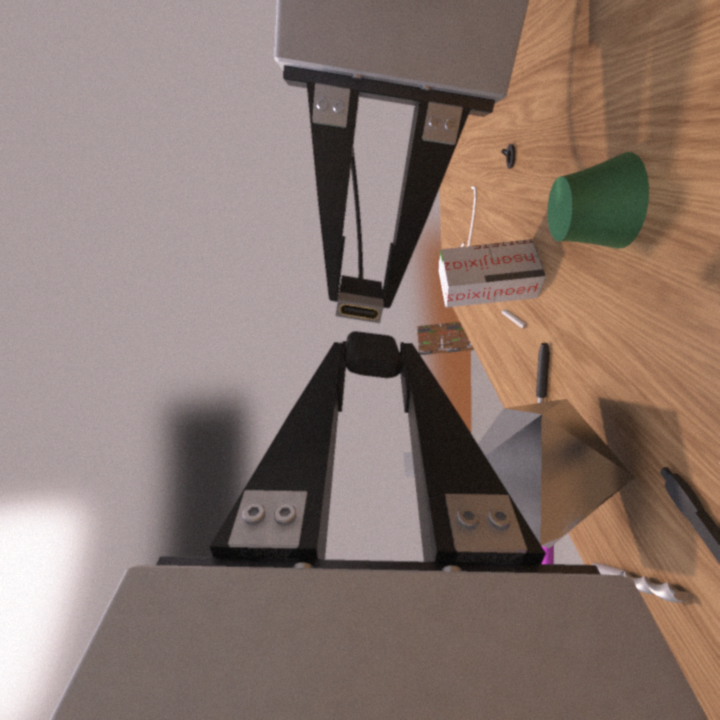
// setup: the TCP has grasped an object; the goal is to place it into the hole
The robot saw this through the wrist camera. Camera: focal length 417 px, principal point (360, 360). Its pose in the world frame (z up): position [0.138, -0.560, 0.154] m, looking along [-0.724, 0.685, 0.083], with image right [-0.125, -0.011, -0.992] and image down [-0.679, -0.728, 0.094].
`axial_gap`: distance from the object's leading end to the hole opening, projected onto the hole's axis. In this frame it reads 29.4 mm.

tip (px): (370, 337)
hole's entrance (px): (359, 311)
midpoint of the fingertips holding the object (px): (372, 352)
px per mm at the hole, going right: 1.7
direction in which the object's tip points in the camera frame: [-0.02, -0.34, 0.94]
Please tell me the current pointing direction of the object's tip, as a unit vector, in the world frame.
[-0.45, 0.89, 0.07]
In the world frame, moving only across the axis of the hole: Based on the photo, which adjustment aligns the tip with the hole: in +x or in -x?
+x
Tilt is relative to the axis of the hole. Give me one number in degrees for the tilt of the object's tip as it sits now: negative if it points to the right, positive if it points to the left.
+2°
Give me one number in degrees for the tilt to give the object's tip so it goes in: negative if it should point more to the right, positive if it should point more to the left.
-2°
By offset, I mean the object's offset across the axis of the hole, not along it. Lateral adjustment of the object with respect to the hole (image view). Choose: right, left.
Left
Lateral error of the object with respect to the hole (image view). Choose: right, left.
Right
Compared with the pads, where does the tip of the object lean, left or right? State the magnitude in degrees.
left, 2°
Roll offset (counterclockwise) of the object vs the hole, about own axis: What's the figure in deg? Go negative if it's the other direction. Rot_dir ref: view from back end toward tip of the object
2
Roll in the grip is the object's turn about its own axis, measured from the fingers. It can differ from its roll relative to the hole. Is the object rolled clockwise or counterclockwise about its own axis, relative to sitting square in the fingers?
clockwise
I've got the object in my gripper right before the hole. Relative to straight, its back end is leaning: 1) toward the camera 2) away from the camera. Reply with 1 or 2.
1
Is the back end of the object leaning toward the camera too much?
Yes
